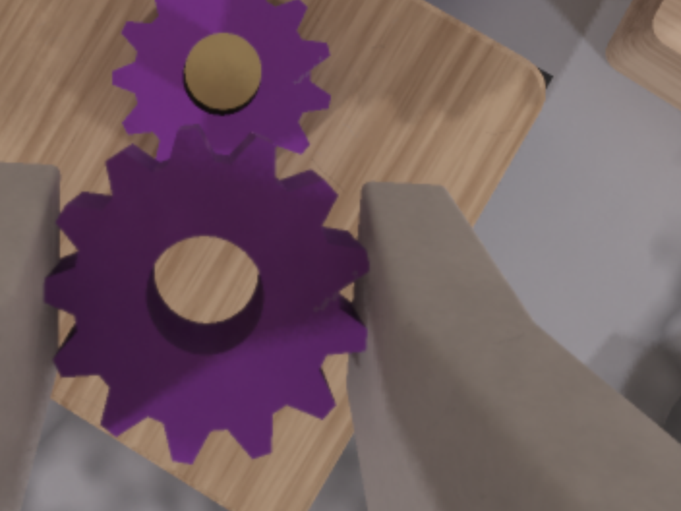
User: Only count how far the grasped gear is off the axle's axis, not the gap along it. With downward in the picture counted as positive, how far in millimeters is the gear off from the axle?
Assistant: +18.1 mm

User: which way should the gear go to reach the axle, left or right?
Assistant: right

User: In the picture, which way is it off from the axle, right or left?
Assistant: left
